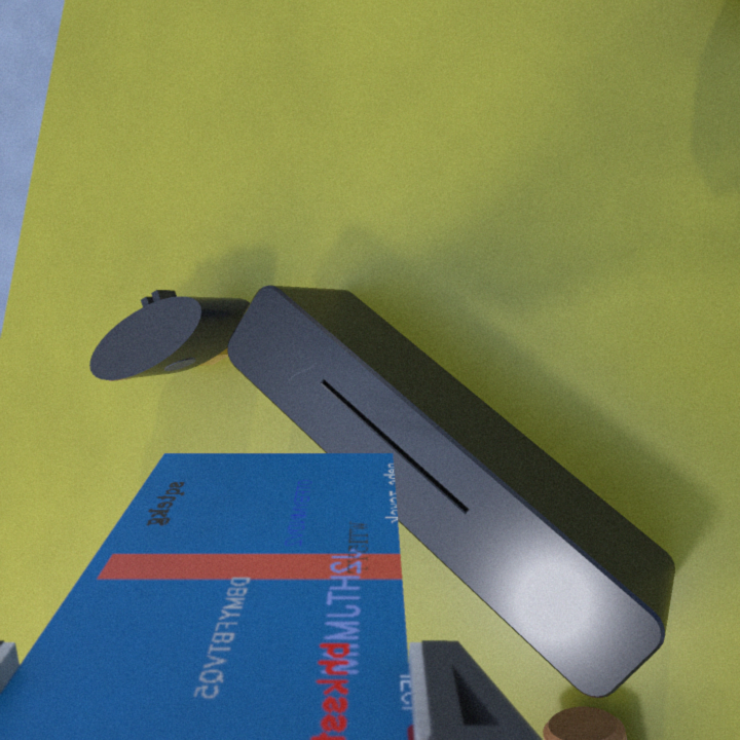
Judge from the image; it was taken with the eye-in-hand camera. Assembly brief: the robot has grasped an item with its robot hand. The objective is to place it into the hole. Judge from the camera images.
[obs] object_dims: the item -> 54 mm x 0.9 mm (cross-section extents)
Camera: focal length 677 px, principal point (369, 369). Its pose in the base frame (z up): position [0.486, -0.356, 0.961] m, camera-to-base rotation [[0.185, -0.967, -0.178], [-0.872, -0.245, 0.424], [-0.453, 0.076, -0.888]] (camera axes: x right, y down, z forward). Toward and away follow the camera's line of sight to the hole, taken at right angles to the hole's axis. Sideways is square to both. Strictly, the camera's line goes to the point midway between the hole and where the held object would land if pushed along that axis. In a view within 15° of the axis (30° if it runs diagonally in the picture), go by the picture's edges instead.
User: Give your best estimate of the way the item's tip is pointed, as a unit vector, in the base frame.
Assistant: [0.13, 0.48, -0.87]
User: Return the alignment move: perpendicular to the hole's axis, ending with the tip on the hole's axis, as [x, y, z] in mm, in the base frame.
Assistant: [0.1, -12.8, 0.0]
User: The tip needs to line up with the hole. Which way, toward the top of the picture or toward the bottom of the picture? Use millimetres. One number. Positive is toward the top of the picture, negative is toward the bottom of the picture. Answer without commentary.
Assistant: -7.1
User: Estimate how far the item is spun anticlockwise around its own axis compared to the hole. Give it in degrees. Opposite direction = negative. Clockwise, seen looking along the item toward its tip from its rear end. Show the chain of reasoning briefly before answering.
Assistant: Across its tip, its midline runs from (170, 454) to (386, 454)
Matched to the hole, that would run from (183, 398) to (369, 506)
So it's rolled about 33° anticlockwise
Answer: 33
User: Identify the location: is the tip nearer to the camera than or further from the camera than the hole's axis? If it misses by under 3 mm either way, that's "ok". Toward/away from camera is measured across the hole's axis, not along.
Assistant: further
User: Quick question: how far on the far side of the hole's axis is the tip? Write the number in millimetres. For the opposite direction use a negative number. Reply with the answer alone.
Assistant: 10.6
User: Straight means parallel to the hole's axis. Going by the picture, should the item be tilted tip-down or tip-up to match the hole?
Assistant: tip-down
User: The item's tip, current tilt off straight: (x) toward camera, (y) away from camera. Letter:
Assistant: y
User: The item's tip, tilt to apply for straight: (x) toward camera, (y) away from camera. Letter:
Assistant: x
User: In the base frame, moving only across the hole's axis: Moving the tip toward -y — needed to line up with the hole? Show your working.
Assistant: Move toward the bottom of the picture ≈ 7.1 mm, along [-0.83, -0.57, 0.00]
Move further from the camera ≈ -10.6 mm, along [-0.57, 0.83, 0.00]
y: 7.1 × -0.57 + -10.6 × 0.83 = -12.8 mm
Answer: yes
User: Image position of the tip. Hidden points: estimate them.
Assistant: (278, 454)
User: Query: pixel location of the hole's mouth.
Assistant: (391, 443)
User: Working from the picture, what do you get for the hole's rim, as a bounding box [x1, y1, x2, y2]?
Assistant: [324, 382, 464, 509]
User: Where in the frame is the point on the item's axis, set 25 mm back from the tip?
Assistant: (263, 506)
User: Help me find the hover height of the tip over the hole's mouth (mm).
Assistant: 35.8
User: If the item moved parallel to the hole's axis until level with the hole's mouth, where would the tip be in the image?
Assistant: (351, 430)
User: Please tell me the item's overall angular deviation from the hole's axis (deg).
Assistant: 30
